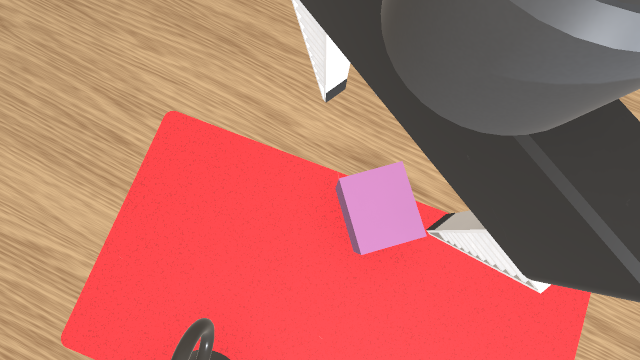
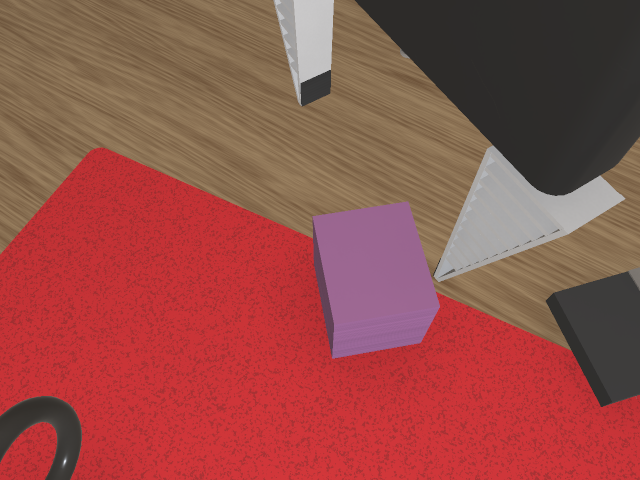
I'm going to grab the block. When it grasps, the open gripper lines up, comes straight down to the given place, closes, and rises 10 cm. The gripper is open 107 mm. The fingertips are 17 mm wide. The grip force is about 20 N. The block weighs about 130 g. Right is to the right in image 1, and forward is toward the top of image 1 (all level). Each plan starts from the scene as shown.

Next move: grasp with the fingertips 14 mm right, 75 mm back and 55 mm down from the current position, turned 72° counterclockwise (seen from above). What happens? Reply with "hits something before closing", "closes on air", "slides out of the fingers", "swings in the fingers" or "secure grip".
closes on air

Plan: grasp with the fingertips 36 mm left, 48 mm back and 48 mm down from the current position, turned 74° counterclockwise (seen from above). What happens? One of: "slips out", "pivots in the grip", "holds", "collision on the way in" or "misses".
collision on the way in

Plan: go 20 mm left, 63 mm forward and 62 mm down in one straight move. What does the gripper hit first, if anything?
The block

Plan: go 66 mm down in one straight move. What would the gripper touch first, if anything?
The block

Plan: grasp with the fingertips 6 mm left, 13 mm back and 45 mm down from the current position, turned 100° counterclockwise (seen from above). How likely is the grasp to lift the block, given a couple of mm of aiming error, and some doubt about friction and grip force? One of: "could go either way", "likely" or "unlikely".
could go either way

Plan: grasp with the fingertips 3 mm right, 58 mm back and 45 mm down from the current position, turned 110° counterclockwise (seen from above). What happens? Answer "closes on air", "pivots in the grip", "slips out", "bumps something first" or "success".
slips out

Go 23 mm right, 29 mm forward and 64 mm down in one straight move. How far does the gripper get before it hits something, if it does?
All the way

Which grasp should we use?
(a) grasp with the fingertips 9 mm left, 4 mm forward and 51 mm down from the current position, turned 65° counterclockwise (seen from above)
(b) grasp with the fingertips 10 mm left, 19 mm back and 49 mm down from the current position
(b)

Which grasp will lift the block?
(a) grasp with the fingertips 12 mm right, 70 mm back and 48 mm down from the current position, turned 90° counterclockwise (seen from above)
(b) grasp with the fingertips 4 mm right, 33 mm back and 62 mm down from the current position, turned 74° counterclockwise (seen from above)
(b)

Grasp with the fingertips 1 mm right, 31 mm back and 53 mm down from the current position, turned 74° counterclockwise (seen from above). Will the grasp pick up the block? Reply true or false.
true
